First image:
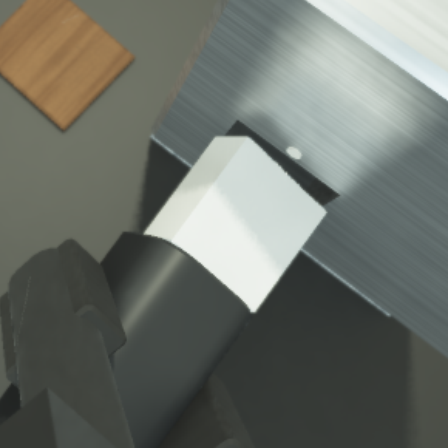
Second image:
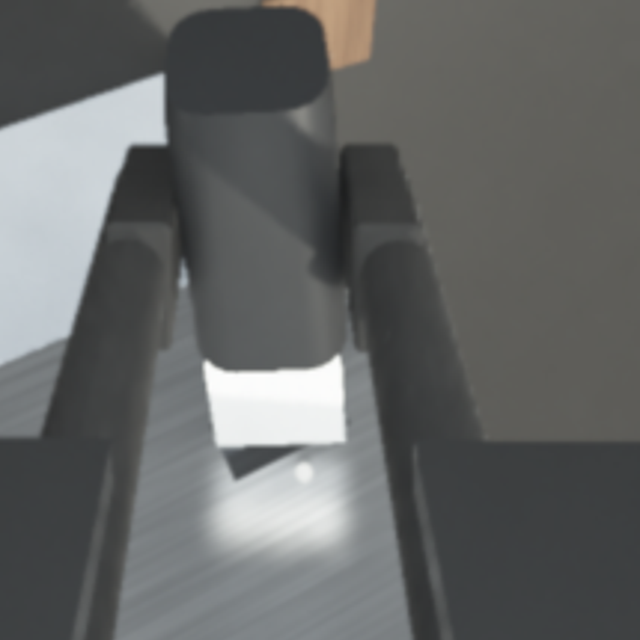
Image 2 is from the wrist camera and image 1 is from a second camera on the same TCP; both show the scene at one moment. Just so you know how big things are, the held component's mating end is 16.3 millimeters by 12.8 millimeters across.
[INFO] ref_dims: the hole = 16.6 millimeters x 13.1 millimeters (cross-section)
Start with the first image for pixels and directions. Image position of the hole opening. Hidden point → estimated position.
[274, 168]

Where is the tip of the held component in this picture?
[260, 172]

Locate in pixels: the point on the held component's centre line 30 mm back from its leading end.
[134, 344]

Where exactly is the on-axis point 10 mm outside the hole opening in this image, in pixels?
[230, 224]

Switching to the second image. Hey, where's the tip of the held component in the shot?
[280, 394]

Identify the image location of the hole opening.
[271, 406]

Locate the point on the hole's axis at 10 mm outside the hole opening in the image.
[269, 357]

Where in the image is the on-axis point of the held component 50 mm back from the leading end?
[252, 118]

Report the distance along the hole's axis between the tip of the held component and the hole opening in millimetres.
2 mm

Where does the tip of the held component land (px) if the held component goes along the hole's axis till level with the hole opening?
[280, 402]

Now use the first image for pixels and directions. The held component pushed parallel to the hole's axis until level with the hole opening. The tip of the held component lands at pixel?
[267, 163]

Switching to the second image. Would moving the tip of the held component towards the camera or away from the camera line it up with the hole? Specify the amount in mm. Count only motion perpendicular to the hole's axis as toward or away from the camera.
0 mm

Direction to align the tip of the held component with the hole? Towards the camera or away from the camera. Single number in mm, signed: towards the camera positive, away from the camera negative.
0

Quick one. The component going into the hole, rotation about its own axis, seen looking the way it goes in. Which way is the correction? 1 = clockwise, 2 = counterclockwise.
2

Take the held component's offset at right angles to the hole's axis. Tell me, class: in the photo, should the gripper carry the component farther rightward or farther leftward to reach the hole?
It should carry it farther leftward.
